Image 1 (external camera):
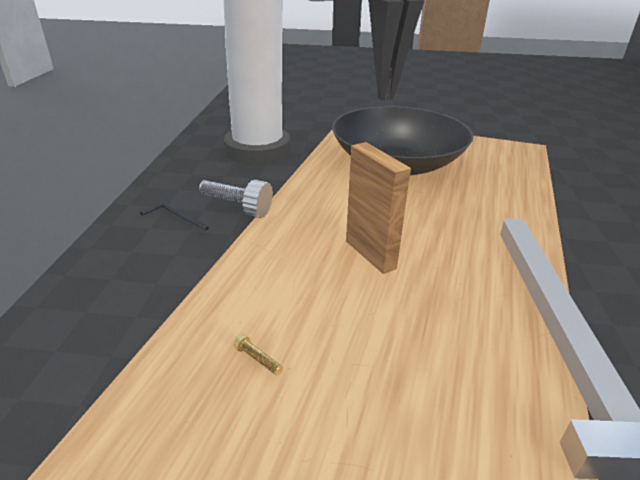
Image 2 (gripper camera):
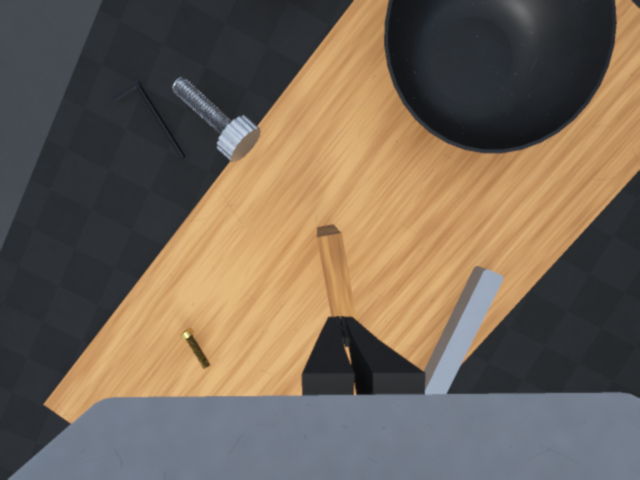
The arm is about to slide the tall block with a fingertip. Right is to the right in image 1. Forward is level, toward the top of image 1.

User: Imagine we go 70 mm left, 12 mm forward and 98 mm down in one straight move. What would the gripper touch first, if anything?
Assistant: Nothing
